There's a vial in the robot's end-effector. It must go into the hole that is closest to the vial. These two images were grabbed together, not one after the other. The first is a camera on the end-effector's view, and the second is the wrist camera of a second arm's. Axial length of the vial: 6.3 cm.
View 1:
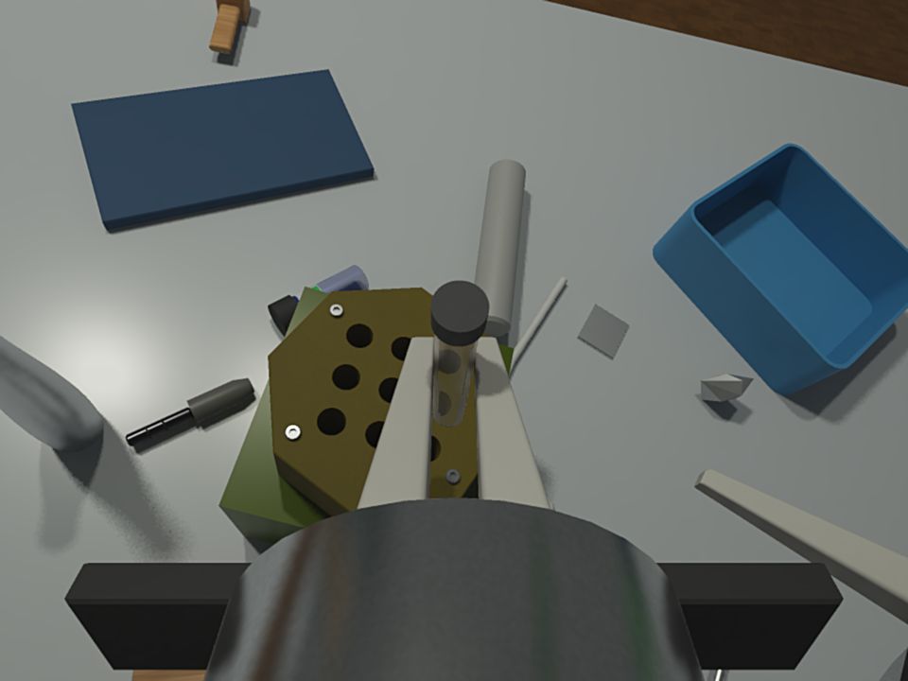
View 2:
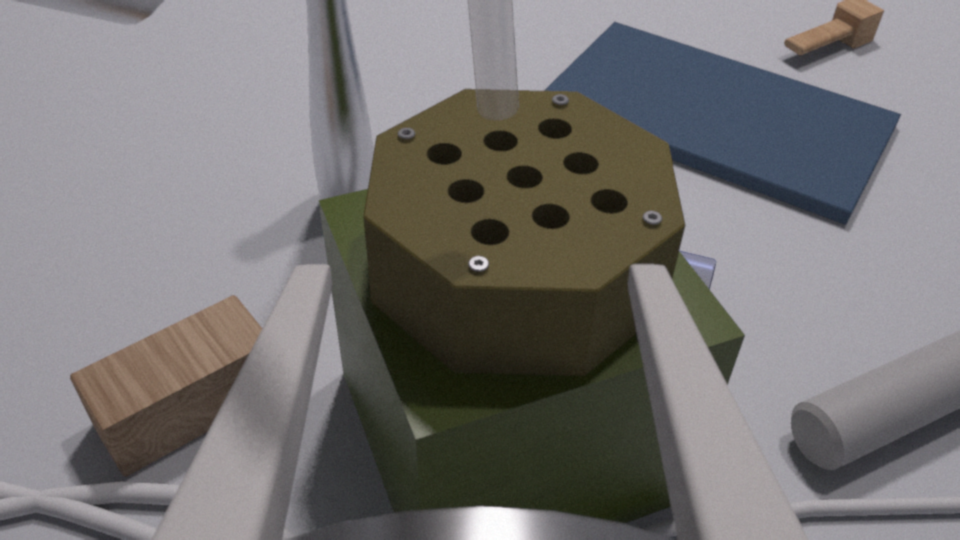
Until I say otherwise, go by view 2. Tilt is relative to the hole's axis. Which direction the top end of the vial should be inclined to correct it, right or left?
It should be inclined to the right.
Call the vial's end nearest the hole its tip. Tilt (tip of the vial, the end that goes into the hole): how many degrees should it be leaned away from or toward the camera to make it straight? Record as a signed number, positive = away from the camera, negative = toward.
8°
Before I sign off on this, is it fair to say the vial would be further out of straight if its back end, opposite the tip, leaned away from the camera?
Yes
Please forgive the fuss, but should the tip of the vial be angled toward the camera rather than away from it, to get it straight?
No
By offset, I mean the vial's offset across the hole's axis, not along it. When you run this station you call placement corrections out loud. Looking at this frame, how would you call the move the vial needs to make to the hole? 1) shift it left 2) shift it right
1
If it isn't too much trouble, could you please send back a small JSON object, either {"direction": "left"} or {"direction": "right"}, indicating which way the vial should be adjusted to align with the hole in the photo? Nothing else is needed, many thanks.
{"direction": "left"}
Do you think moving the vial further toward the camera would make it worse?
No
